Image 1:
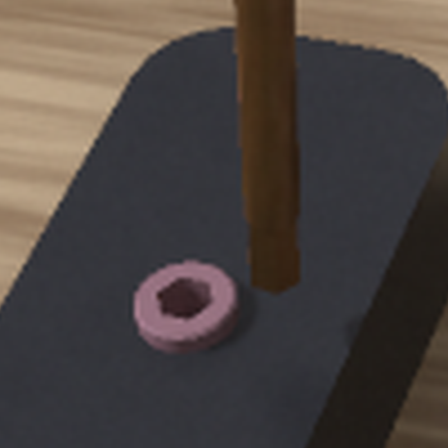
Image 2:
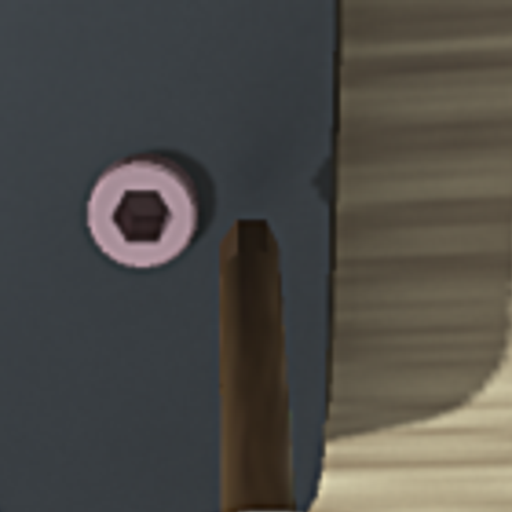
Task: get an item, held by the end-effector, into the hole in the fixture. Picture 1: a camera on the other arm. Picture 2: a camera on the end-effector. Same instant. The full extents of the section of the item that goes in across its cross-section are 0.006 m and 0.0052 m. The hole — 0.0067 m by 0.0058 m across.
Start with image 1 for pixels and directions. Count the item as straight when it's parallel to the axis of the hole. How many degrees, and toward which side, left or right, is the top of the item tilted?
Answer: 6 degrees, right
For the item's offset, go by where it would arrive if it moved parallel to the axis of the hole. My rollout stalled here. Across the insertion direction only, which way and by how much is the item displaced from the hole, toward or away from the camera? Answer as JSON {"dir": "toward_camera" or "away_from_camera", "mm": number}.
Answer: {"dir": "toward_camera", "mm": 6.0}
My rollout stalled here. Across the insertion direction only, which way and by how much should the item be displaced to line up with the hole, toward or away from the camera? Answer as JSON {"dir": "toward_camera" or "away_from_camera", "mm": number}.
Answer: {"dir": "away_from_camera", "mm": 6.0}
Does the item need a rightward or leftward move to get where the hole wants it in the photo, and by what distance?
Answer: Leftward, 10.0 mm
